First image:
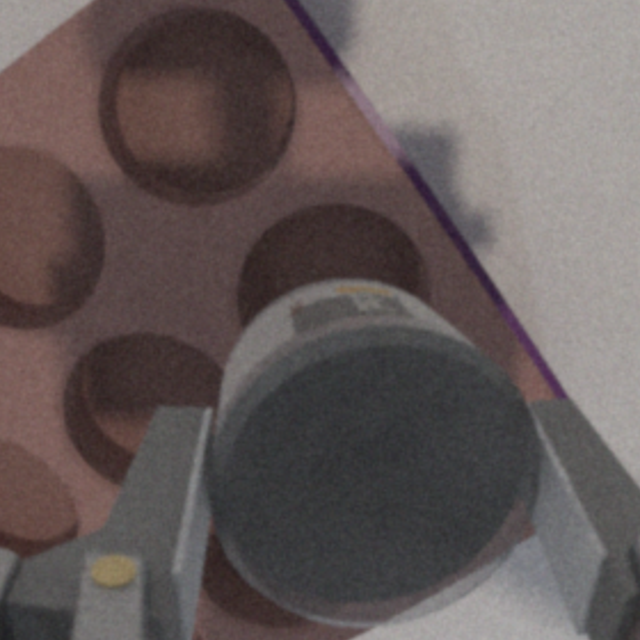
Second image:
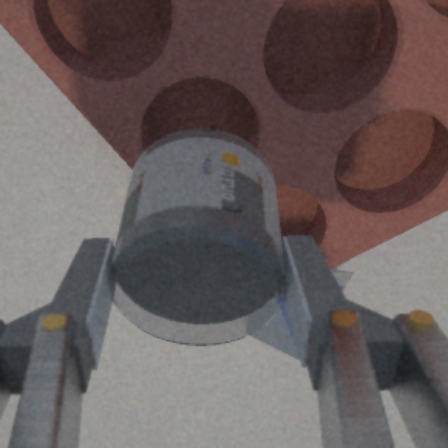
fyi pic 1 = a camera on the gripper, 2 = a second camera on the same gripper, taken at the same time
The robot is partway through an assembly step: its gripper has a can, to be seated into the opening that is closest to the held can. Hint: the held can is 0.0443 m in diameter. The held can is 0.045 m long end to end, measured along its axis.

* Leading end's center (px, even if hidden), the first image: (344, 395)
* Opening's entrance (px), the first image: (334, 301)
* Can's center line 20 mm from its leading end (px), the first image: (358, 432)
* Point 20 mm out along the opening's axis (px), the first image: (339, 328)
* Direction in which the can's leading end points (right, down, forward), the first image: [-0.05, 0.03, 1.00]
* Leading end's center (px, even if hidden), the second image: (202, 187)
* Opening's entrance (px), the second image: (200, 138)
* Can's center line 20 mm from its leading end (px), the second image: (200, 231)
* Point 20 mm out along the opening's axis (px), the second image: (201, 163)
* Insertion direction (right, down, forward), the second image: [0.00, -0.61, 0.79]
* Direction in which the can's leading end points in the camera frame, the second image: [0.05, -0.70, 0.71]
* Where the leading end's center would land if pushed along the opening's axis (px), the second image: (200, 127)
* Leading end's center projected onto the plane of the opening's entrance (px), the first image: (333, 319)
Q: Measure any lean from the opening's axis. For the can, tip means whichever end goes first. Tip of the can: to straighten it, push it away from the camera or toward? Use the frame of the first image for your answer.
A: Toward
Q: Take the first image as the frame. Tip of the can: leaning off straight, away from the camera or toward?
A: Away
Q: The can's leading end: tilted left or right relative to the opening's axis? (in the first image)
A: Left
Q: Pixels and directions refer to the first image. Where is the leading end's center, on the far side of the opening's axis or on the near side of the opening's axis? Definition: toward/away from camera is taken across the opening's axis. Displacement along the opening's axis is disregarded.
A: Far side
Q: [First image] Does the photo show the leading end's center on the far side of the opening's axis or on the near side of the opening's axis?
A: Far side
